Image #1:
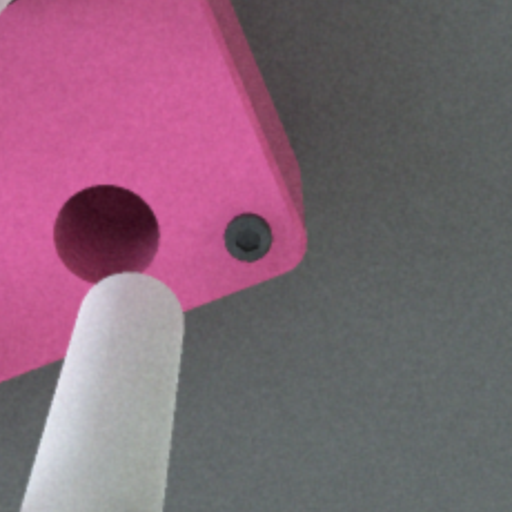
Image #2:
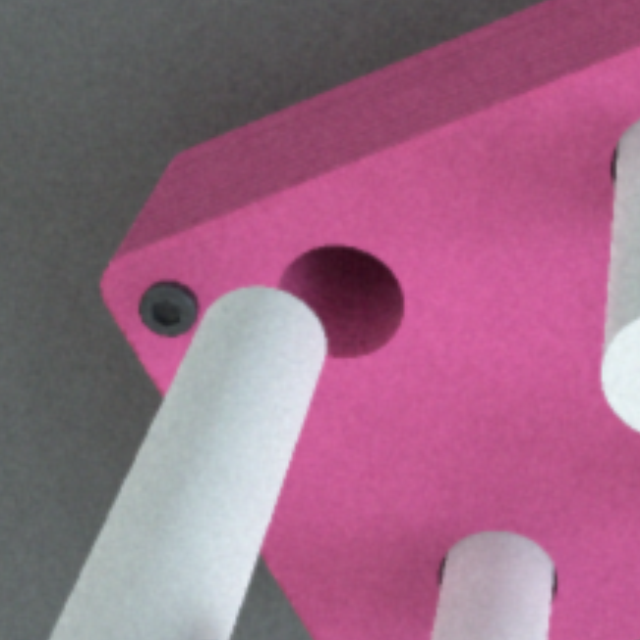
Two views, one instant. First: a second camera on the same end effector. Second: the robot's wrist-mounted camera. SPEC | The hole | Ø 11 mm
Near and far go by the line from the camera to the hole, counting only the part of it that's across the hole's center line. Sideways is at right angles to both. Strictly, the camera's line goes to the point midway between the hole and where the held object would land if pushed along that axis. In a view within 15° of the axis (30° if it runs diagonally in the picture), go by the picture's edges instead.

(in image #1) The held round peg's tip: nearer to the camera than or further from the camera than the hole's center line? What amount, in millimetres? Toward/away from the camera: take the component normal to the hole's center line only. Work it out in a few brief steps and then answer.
Image #1: tip at (131, 322), hole at (106, 235)
Image #2: tip at (262, 342), hole at (340, 302)
Let g be the gap along the axis, d the offset away from image #1's camera, and s the offset to the right in image #1
s ≈ 4.4 mm
In image #1 it looks 7.2 mm out along the axis: 0.36 g + 0.93 d - 0.04 s = 7.2
In image #2 it looks 4.9 mm out along the axis: 0.49 g - 0.86 d + 0.12 s = 4.9
Solving: g = 13.6 mm, d = 2.7 mm
=> Further, 2.7 mm
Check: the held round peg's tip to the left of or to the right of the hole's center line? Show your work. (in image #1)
Tip at (131, 322), hole at (106, 235)
Gap along the axis ≈ 13.7 mm
Pushed straight in, it lands at (142, 268)
Its miss has a component of 42.5 px to the right
Scale that way ≈ 9.66 px/mm
Offset = 42.5 / 9.66 = 4.4 mm
=> Right
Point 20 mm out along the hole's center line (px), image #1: (84, 312)
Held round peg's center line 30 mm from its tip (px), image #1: (98, 485)
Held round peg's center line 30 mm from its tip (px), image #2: (171, 567)
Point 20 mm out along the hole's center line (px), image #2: (298, 423)
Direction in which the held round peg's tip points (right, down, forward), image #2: [0.02, -0.40, 0.92]
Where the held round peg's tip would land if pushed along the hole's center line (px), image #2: (294, 265)
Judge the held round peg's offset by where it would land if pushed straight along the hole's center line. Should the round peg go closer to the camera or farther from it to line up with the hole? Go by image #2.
Farther
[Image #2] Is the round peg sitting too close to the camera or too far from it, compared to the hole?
Too close
